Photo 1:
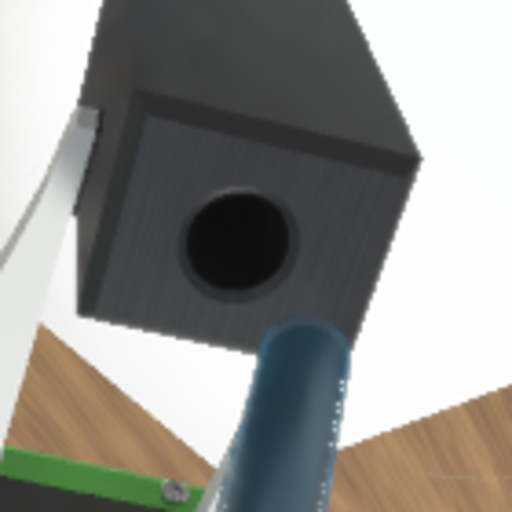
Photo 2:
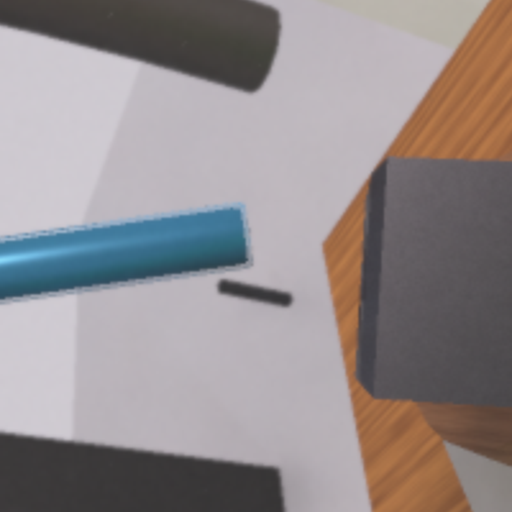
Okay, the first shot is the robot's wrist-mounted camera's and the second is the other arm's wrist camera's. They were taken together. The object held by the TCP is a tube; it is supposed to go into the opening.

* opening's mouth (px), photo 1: (238, 246)
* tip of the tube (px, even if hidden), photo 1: (306, 355)
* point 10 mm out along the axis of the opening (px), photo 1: (245, 281)
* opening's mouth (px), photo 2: (362, 289)
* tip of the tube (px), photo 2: (249, 234)
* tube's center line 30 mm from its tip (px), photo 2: (53, 263)
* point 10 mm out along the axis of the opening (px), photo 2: (296, 286)
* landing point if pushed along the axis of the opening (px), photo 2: (365, 239)
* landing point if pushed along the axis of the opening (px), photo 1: (289, 289)
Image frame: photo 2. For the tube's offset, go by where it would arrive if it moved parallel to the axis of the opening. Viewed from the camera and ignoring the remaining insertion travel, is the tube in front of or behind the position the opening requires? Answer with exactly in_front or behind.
in_front
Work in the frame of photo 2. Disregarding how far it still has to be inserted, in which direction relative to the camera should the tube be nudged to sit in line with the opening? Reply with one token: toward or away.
away
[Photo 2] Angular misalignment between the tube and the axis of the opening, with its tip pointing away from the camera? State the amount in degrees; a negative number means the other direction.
4.5
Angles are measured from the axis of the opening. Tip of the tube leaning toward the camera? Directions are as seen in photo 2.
No
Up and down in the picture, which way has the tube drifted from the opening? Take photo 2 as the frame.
Up
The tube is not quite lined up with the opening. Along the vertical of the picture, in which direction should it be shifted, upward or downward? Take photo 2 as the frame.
Downward
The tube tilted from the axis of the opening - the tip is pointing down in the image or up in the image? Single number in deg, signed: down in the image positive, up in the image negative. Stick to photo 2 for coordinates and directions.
-10.9
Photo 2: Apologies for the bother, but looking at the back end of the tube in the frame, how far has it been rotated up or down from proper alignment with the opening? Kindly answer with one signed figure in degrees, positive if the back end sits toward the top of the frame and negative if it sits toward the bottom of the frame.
-10.9°
